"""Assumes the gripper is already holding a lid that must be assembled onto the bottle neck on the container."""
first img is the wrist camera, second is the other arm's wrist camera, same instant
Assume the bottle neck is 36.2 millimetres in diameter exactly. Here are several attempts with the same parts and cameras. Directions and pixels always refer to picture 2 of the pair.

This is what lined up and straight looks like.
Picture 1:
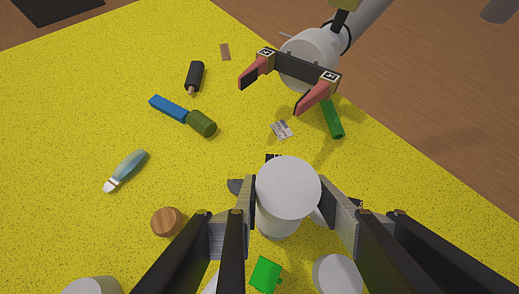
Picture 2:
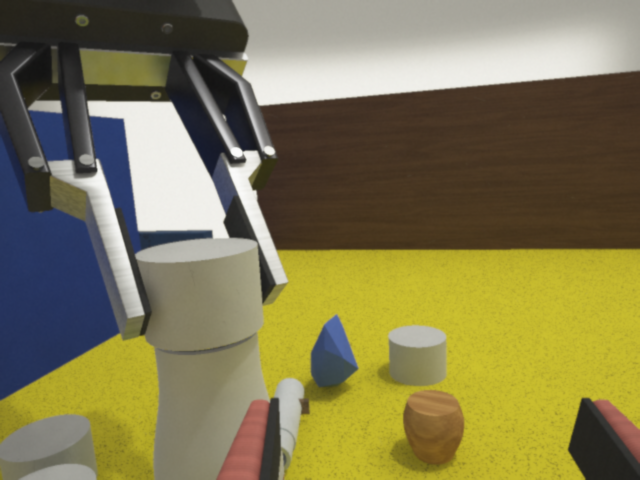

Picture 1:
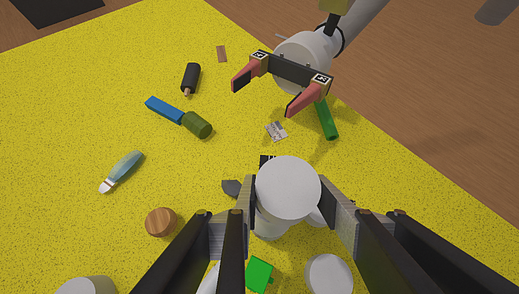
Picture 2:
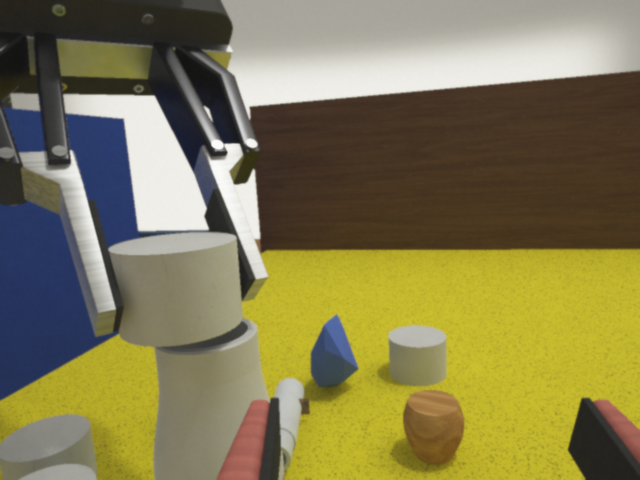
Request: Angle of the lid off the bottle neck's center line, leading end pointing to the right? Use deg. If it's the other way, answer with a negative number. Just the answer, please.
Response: -1
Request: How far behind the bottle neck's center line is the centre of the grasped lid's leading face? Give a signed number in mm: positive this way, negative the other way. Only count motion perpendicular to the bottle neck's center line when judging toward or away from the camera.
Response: -2.0
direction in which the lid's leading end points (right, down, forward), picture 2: [0.05, 0.98, 0.17]

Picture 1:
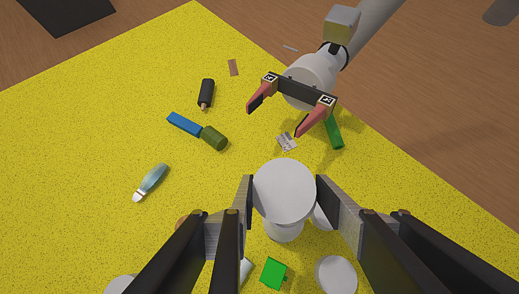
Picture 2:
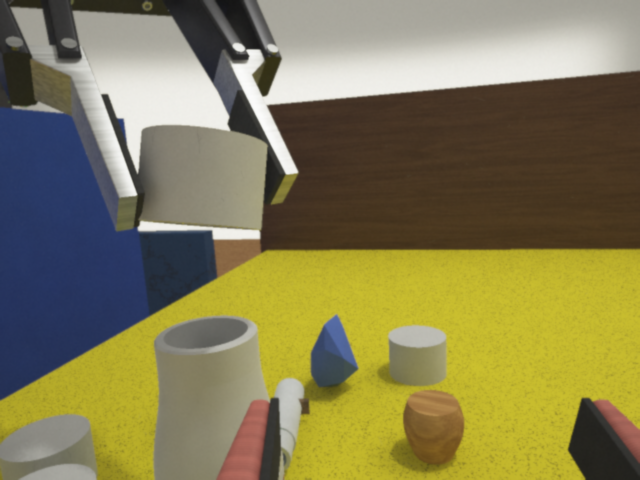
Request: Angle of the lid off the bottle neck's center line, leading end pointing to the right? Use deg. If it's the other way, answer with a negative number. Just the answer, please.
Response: -10
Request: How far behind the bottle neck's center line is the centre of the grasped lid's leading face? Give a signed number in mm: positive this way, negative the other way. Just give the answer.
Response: -3.7
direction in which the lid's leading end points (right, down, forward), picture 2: [-0.07, 1.00, -0.01]

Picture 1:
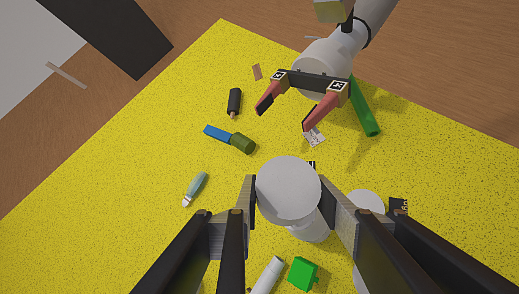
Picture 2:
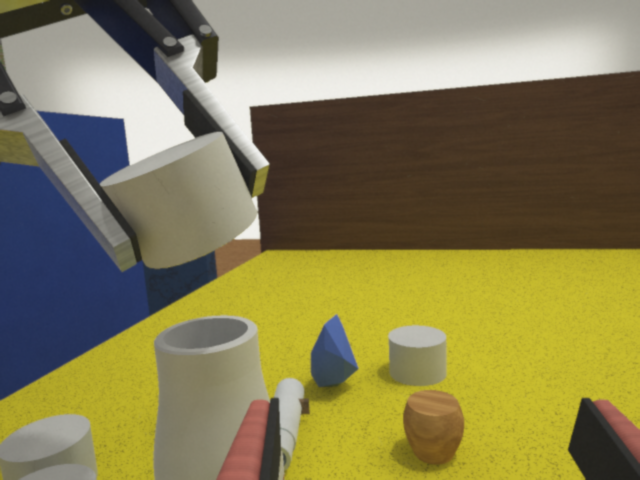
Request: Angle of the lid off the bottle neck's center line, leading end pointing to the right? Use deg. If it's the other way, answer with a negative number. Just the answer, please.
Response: 20
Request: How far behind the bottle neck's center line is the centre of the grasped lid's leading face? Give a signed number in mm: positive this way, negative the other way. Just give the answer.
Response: -2.3
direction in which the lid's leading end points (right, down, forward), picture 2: [0.34, 0.86, 0.38]

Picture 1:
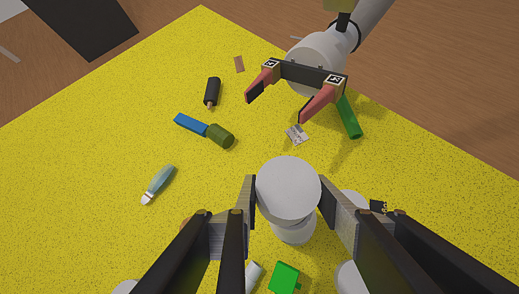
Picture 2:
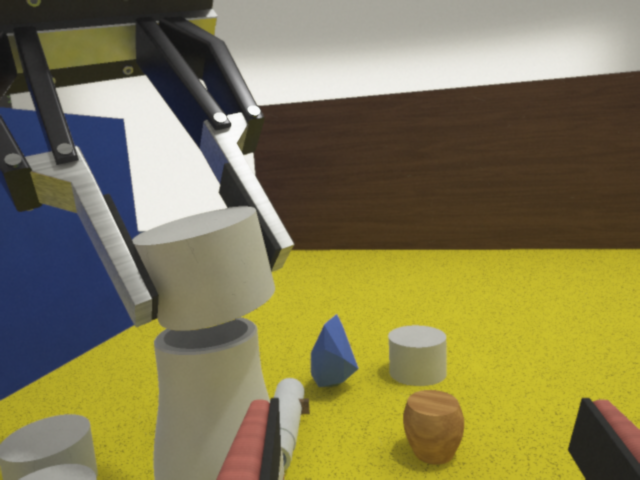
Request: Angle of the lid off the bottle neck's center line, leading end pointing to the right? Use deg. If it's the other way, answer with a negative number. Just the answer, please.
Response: 10
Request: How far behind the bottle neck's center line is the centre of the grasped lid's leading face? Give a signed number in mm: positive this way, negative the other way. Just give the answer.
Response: -2.8
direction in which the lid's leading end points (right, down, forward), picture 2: [0.20, 0.94, 0.26]

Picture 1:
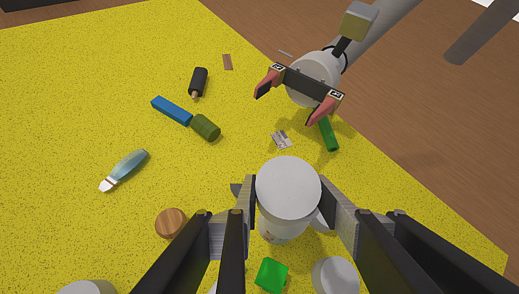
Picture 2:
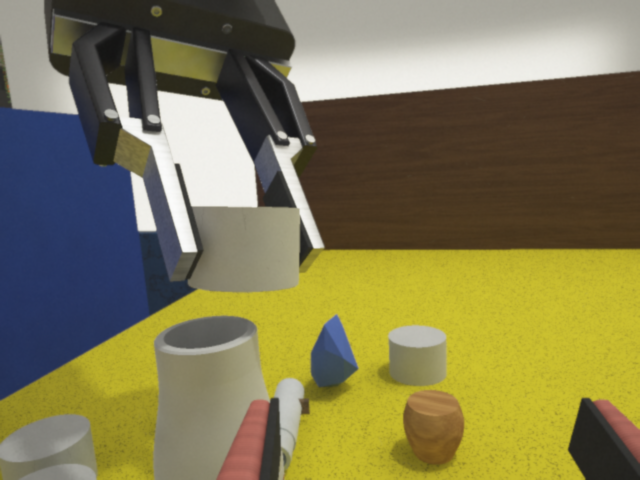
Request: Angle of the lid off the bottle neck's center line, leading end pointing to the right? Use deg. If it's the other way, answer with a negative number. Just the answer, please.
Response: -6
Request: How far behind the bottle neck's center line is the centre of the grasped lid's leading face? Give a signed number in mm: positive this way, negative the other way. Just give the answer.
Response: 9.6
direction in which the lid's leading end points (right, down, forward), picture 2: [-0.02, 1.00, 0.06]
